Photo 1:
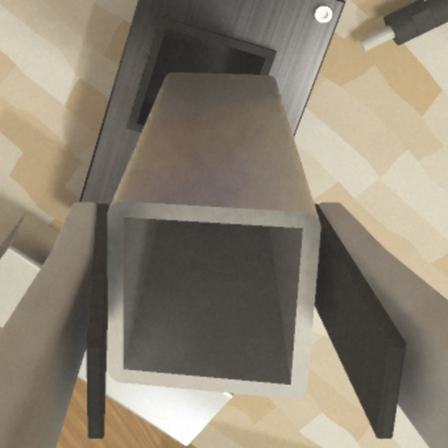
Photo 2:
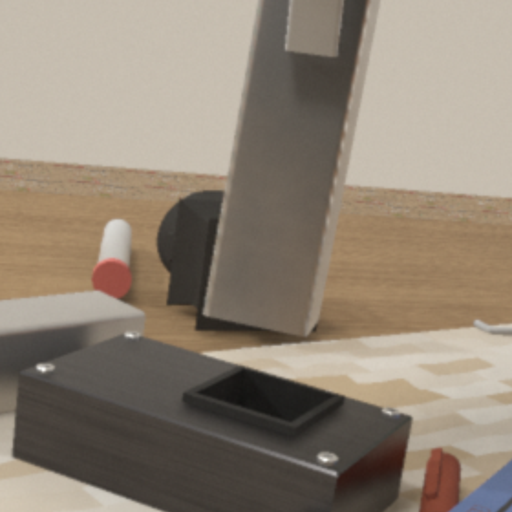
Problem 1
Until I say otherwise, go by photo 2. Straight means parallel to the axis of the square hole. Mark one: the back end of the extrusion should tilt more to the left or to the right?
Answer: left
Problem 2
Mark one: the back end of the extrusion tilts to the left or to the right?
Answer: right
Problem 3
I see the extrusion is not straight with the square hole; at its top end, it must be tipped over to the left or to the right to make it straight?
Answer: It must be tipped to the left.
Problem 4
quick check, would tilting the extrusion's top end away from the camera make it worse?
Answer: yes
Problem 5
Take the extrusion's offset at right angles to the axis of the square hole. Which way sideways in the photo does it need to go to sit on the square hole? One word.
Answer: right
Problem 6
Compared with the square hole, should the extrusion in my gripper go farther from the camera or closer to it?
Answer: It should go farther from the camera.
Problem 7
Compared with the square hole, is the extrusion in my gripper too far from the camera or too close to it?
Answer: It's too close to the camera.
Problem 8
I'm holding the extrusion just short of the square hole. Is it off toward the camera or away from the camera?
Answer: It's off toward the camera.
